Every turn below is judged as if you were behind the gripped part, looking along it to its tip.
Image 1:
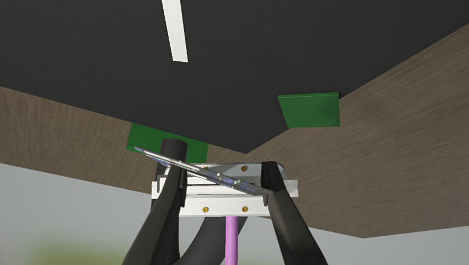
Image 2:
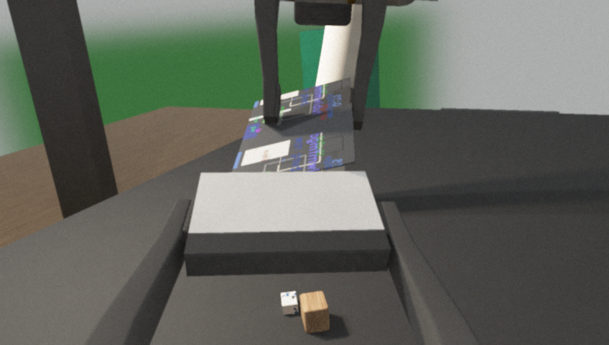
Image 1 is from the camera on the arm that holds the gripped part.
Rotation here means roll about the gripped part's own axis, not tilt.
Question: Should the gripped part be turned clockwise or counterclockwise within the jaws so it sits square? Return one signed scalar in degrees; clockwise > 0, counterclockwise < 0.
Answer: -19
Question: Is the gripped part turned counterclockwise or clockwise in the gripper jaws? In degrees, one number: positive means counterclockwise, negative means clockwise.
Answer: -19
